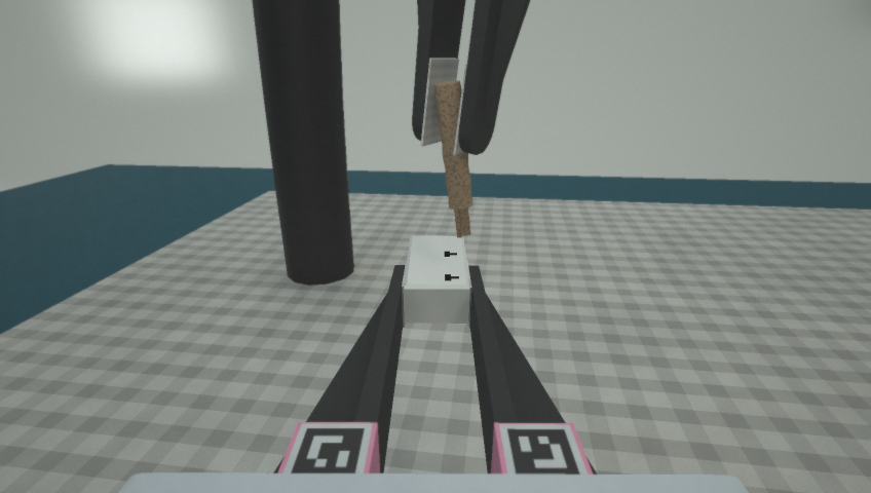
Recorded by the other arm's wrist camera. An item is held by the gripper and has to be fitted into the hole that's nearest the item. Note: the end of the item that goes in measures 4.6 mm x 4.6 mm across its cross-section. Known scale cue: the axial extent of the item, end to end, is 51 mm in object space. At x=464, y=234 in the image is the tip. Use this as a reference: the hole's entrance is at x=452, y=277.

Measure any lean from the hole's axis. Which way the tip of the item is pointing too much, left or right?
It points too much to the right.
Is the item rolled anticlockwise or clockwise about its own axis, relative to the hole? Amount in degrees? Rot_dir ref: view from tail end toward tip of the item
Can't tell exactly from this view: probably between 26° clockwise and 11° anticlockwise. A closer look or another angle would help.
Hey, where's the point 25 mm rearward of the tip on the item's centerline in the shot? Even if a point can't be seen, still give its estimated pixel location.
x=456, y=165
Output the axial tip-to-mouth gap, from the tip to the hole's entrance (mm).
17.6
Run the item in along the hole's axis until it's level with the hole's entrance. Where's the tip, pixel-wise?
x=462, y=278
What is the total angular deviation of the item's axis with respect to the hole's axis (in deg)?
8
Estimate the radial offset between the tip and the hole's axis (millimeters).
4.0
